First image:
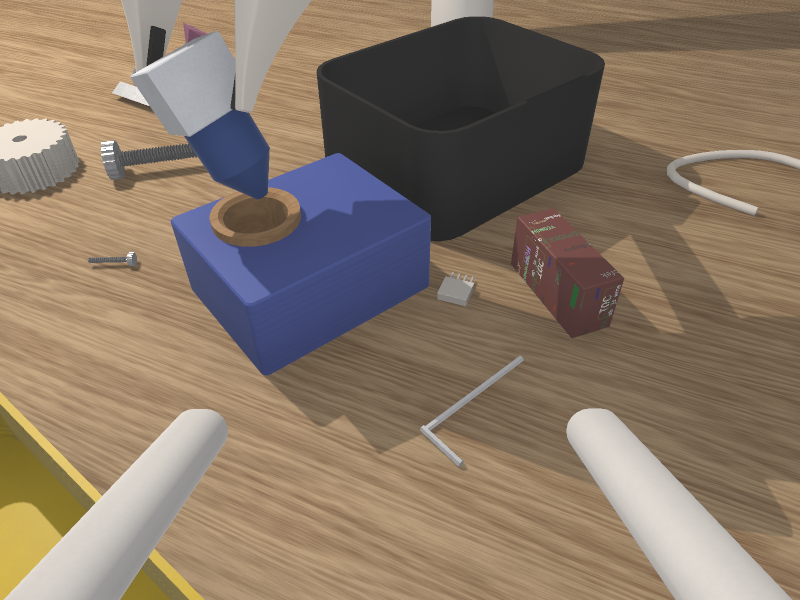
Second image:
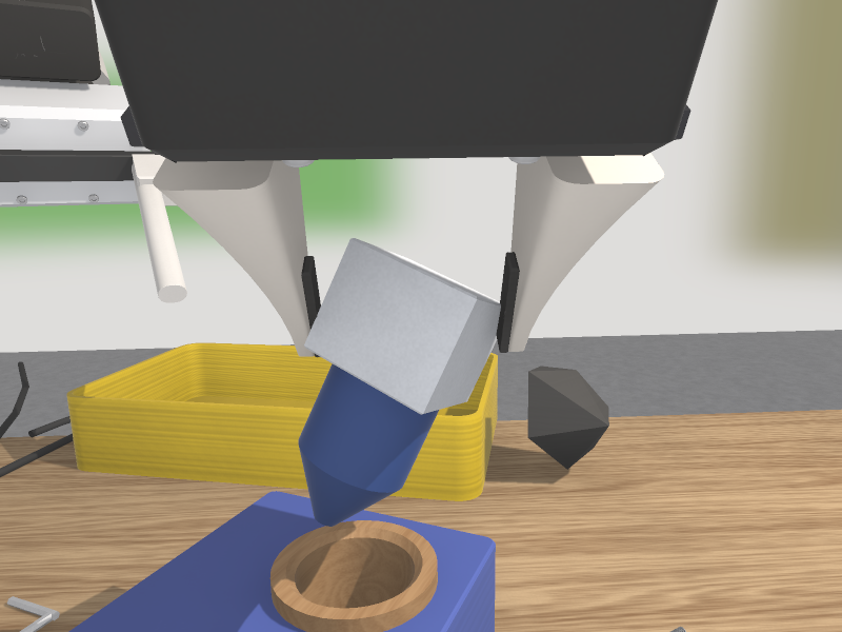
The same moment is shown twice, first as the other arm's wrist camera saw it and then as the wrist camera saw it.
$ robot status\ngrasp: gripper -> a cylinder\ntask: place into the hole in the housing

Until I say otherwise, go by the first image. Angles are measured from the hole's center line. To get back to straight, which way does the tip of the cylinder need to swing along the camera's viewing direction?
Away from the camera
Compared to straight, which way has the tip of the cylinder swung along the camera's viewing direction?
Toward the camera
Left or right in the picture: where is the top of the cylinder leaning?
Left
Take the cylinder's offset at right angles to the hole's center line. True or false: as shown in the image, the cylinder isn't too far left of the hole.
True
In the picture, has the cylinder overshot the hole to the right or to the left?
It has overshot to the right.
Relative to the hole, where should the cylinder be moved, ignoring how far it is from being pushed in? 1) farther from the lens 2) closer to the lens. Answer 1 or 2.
1
